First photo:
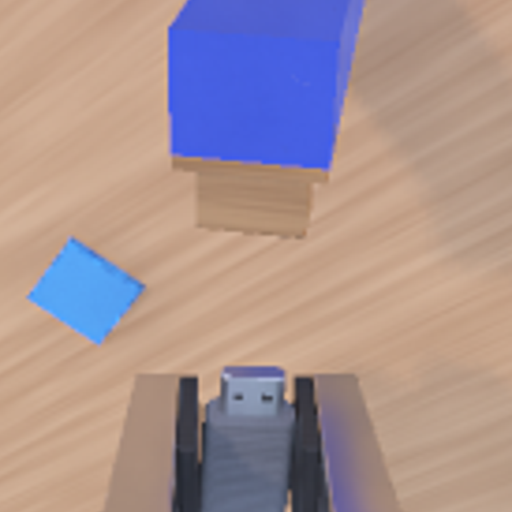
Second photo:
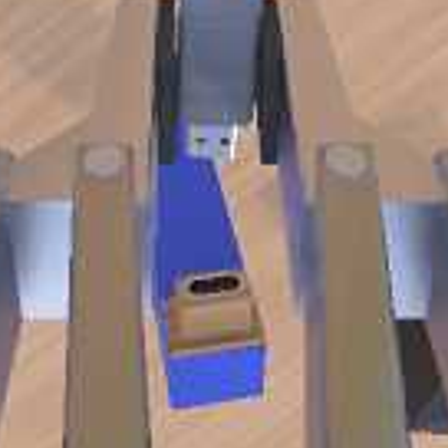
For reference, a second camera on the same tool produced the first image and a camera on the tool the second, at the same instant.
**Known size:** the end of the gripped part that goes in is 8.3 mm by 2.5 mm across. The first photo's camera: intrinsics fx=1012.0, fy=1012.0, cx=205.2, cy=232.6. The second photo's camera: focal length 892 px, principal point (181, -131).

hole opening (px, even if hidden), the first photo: (254, 221)
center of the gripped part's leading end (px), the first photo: (254, 371)
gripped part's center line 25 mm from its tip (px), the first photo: (242, 502)
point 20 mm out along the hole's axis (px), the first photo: (249, 366)
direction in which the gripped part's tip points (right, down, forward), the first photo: [0.03, -0.81, -0.59]
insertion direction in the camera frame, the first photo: [0.00, -0.86, -0.51]
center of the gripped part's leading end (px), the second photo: (211, 153)
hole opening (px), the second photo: (214, 285)
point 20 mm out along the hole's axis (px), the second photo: (217, 196)
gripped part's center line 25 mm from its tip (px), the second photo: (219, 16)
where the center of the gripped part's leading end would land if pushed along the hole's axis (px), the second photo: (208, 261)
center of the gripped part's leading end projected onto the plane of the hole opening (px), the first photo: (260, 200)
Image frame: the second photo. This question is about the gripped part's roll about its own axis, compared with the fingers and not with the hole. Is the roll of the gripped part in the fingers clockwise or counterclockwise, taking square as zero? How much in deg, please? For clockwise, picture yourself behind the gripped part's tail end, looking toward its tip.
0°
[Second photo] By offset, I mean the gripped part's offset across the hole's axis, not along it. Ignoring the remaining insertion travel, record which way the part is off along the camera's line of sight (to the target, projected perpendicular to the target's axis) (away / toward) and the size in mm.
Away, 4.6 mm
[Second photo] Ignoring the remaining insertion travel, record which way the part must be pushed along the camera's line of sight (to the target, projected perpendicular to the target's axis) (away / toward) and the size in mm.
Toward, 4.6 mm
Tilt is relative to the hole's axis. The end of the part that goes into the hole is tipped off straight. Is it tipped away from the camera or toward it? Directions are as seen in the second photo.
toward
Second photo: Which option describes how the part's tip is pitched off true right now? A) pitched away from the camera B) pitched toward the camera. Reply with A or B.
B
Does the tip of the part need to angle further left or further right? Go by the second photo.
Further right
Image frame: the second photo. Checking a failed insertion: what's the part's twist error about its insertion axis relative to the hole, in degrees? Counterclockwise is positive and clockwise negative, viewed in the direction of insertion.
-11°
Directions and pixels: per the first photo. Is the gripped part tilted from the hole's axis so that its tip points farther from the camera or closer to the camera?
closer
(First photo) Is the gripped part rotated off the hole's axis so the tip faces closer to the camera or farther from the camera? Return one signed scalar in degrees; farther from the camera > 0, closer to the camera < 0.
-5
